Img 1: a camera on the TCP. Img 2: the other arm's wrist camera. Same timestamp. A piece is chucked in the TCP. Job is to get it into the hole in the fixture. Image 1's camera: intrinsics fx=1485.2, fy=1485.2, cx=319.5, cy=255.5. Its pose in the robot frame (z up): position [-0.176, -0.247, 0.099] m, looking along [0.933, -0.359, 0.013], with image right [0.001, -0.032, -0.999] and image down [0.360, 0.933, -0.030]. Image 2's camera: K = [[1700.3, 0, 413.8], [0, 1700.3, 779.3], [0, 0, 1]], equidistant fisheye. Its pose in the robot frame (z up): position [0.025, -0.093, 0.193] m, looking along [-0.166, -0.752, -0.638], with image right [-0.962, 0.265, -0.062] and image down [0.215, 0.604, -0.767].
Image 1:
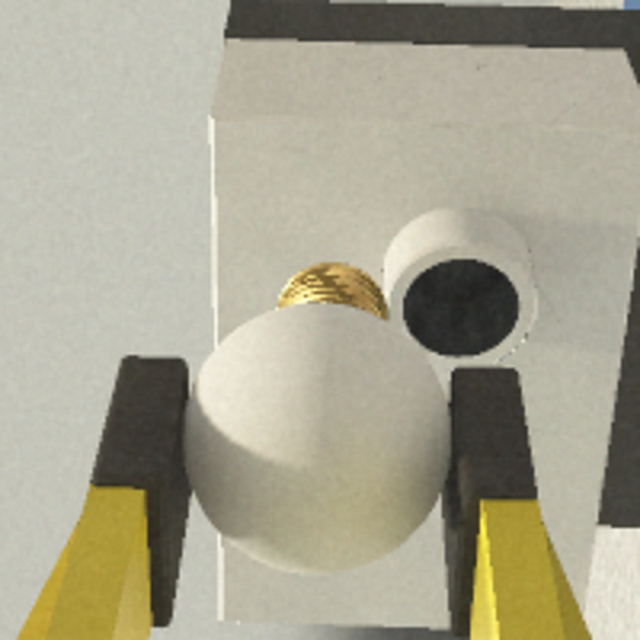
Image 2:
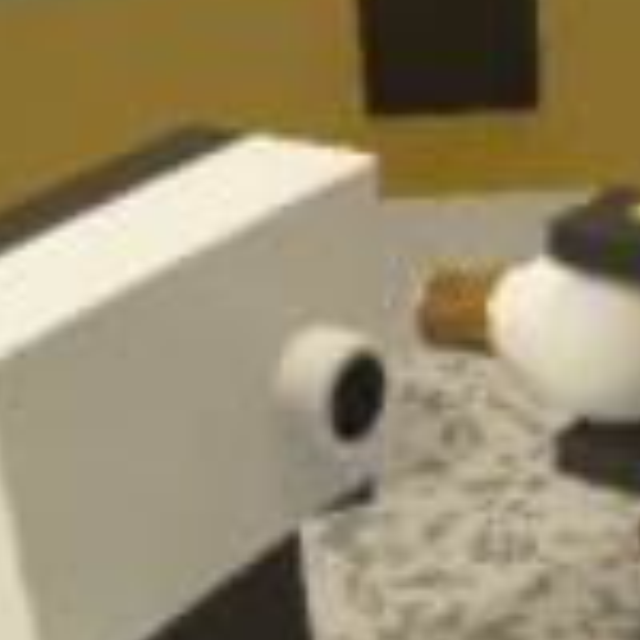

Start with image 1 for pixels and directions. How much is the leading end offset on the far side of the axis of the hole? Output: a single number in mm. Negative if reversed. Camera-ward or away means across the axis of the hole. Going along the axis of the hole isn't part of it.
-6.6
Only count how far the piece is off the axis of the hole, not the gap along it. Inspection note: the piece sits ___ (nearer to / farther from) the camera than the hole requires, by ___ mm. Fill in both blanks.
Nearer to, 6.6 mm
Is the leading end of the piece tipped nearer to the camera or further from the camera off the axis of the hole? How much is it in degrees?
Further, 7.1°
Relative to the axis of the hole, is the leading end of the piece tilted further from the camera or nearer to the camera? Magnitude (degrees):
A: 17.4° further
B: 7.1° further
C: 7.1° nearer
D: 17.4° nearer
B
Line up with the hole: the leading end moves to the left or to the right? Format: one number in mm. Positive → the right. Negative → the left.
13.9
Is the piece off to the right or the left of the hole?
It's off to the left.
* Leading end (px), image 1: (333, 311)
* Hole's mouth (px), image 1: (460, 309)
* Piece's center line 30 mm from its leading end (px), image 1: (314, 457)
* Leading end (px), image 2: (433, 304)
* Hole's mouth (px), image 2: (357, 398)
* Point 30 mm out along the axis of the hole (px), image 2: (539, 449)
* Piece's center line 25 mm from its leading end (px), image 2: (604, 327)
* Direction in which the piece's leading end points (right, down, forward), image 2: [-0.87, -0.24, 0.43]
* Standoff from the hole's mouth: 10.0 mm
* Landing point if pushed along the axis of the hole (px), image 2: (374, 291)
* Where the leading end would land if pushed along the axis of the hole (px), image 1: (334, 262)
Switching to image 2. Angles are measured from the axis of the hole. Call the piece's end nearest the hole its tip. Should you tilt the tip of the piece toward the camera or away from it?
away
